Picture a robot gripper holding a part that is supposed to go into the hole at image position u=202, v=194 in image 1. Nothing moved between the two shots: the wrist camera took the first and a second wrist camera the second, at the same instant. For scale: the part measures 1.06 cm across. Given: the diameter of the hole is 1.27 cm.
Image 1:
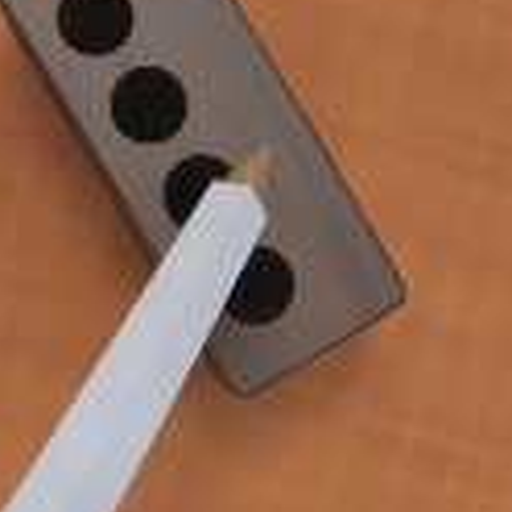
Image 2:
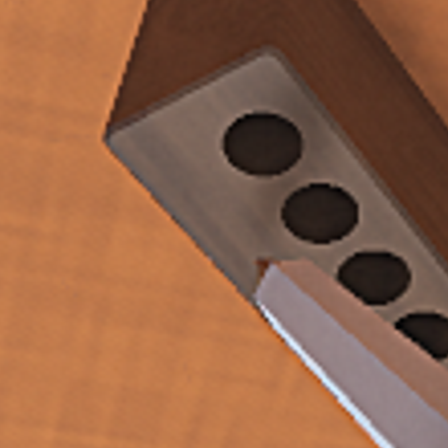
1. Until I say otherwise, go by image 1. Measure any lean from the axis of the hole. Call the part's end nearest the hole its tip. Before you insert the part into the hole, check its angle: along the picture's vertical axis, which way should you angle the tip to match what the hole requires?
Down
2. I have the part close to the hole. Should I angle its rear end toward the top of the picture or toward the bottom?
Top
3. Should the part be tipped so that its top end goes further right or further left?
right
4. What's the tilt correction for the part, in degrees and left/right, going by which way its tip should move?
17° left
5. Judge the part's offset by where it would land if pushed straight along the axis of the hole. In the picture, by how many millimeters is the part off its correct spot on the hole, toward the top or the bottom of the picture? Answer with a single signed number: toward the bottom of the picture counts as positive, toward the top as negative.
-7 mm
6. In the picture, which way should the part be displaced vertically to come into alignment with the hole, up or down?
Down
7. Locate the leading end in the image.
(266, 149)
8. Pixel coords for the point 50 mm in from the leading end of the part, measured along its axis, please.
(180, 302)
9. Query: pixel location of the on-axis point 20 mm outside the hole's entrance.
(208, 182)
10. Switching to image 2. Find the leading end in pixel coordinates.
(258, 262)
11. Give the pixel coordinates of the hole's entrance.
(320, 214)
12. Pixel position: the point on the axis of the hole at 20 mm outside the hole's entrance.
(313, 300)
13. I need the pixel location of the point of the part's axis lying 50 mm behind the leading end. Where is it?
(335, 334)
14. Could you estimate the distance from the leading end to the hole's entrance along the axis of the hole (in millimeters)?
4 mm
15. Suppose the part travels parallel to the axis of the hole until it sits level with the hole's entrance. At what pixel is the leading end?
(260, 247)
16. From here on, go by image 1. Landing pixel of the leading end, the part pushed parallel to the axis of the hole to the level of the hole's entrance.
(264, 152)
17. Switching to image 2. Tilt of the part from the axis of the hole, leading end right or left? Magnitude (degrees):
Left, 13°
